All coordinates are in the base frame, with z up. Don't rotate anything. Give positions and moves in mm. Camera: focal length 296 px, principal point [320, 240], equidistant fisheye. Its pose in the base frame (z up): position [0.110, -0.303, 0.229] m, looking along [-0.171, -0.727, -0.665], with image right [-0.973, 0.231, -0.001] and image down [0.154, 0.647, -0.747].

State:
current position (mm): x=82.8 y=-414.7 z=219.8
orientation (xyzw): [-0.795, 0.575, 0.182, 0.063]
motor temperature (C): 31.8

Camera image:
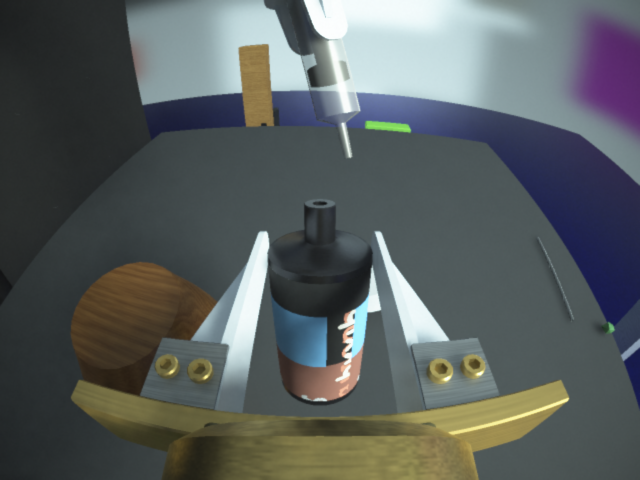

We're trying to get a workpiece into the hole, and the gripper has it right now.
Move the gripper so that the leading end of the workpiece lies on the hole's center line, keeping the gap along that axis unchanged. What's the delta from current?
x=11.4 y=3.9 z=2.1
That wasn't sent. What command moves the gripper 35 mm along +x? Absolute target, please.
x=117.8 y=-414.7 z=219.8
